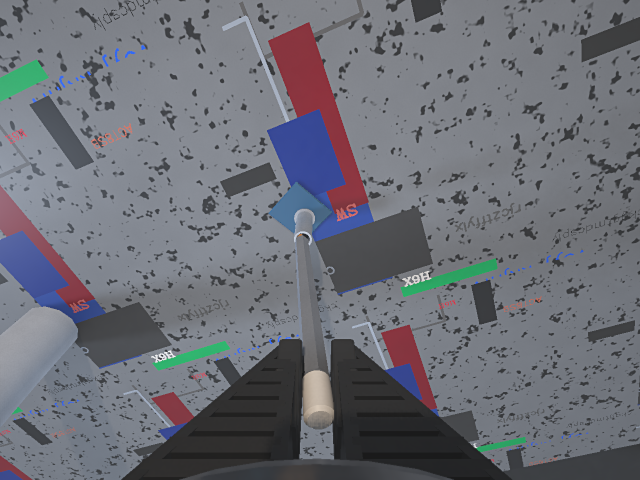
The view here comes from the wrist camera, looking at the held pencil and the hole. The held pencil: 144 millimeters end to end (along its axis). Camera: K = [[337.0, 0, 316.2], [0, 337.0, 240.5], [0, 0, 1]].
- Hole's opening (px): (302, 239)
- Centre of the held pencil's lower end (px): (300, 233)
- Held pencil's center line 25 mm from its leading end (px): (302, 248)
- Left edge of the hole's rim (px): (295, 238)
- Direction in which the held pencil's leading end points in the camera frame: [-0.08, -0.36, 0.93]
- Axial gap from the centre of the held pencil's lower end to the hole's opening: 7.0 mm
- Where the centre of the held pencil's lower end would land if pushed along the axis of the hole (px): (301, 229)
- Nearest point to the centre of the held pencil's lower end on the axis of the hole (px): (302, 244)
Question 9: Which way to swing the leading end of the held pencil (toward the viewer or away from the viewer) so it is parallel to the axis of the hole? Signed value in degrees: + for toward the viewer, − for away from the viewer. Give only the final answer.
6
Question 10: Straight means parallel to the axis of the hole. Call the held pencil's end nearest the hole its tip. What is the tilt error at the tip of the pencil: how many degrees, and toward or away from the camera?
6° away from the camera
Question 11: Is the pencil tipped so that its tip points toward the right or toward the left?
Its tip points toward the left.
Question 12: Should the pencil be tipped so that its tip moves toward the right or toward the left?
Its tip should move toward the right.
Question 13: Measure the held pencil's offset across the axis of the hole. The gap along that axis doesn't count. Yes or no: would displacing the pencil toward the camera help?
No
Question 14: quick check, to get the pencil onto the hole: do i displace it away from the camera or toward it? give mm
away from the camera, 7.6 mm
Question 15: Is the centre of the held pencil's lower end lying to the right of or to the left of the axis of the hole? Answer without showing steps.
Left
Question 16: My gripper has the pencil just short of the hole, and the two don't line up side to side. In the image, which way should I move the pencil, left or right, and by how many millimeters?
Right, 1.9 mm
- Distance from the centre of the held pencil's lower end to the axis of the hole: 7.8 mm
